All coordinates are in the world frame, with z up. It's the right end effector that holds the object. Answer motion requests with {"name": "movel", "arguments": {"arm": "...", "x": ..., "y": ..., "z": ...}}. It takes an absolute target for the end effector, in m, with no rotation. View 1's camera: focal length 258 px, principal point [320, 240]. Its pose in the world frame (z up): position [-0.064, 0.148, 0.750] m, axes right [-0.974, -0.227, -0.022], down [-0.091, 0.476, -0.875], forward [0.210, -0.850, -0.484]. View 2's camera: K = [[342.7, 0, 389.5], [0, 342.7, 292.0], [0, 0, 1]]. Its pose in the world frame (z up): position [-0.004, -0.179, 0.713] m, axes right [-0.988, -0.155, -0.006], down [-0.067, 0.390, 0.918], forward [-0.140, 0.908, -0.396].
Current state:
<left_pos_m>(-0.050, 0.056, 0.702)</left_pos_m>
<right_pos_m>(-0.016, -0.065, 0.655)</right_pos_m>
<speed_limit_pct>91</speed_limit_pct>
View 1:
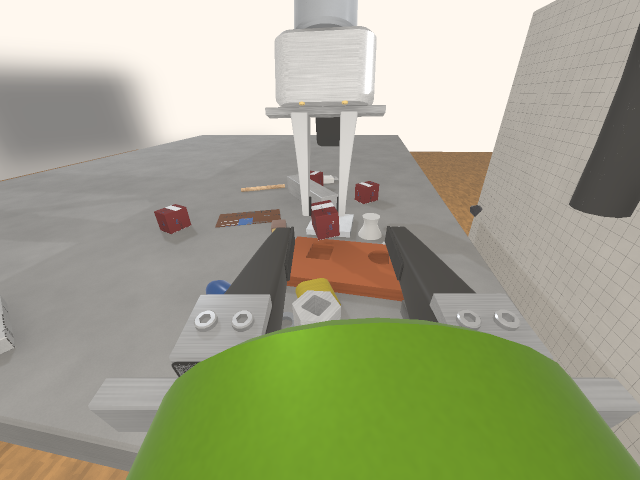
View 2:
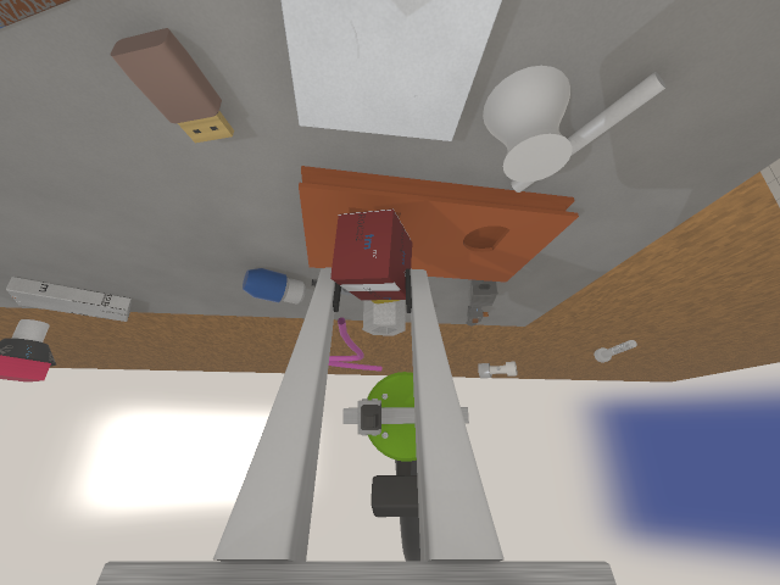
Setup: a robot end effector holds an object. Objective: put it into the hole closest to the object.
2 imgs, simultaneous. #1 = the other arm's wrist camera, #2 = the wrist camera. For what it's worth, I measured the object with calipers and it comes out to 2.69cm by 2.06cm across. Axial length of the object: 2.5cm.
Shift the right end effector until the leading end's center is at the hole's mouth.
{"name": "movel", "arguments": {"arm": "right", "x": -0.015, "y": -0.047, "z": 0.643}}
